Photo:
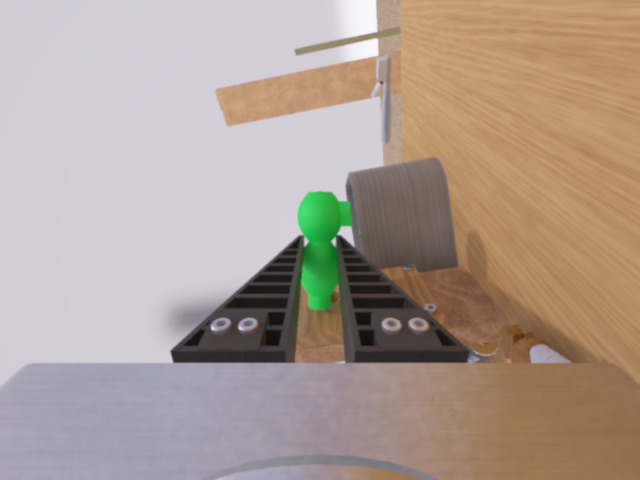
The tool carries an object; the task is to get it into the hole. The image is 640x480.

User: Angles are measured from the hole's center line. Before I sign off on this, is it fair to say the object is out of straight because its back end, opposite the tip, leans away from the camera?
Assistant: Yes
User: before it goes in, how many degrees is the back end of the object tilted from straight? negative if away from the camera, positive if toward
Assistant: -19°
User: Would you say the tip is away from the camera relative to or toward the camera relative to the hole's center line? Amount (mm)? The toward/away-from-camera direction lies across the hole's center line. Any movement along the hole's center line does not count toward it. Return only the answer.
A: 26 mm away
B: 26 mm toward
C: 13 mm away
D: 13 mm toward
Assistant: D
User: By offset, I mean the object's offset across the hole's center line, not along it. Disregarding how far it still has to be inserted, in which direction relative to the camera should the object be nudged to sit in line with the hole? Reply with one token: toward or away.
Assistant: away
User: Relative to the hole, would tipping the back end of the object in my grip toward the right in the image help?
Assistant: No
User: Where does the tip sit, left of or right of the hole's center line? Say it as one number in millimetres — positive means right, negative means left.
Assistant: -7
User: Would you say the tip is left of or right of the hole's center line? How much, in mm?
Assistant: Left, 7 mm
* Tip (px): (319, 306)
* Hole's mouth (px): (329, 296)
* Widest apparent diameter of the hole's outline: 22 px
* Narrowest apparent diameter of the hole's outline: 13 px
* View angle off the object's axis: 73 degrees
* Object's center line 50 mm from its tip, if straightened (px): (303, 231)
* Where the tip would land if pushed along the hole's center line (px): (320, 310)
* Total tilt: 22 degrees
